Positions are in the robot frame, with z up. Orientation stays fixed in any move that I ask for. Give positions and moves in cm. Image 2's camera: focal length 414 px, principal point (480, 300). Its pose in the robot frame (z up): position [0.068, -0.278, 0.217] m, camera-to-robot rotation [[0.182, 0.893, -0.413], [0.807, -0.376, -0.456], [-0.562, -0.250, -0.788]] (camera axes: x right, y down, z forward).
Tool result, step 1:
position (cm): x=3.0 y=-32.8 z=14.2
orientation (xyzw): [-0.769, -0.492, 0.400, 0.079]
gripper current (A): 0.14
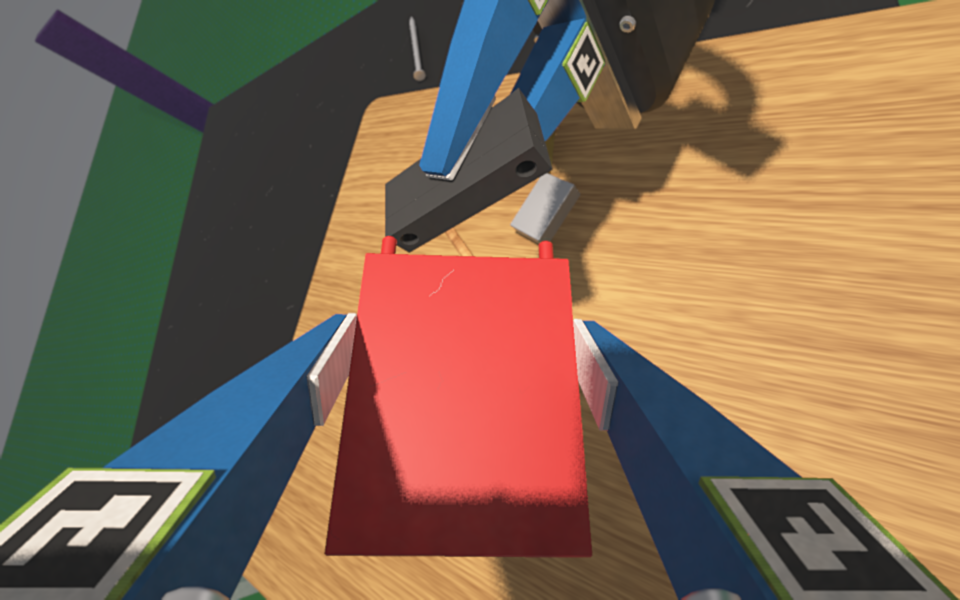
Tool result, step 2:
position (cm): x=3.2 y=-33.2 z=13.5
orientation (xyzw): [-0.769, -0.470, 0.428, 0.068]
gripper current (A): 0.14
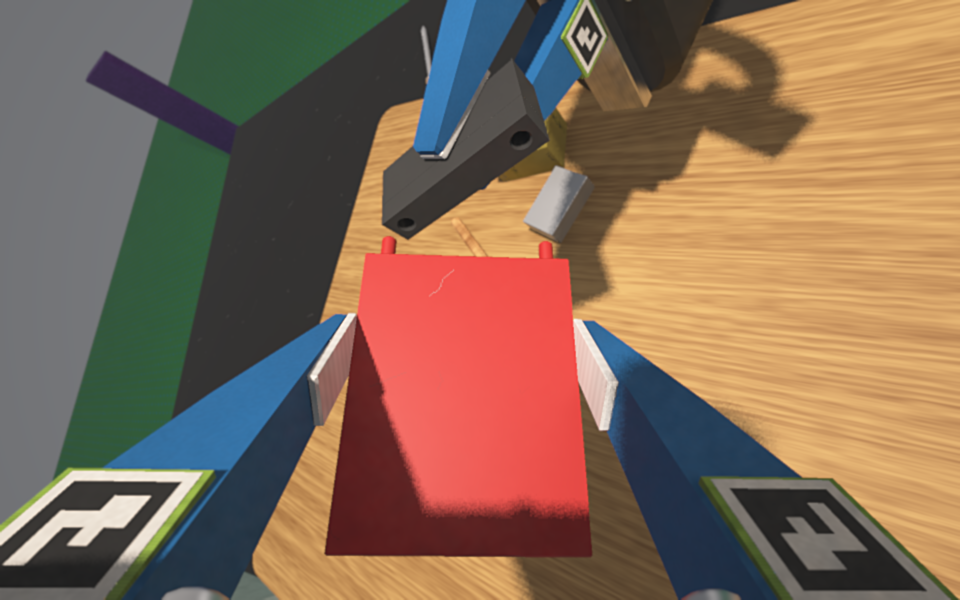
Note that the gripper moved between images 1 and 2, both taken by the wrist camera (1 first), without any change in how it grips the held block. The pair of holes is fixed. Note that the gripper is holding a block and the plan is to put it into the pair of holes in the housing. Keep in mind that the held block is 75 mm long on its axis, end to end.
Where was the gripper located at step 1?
x=3.0 y=-32.8 z=14.2
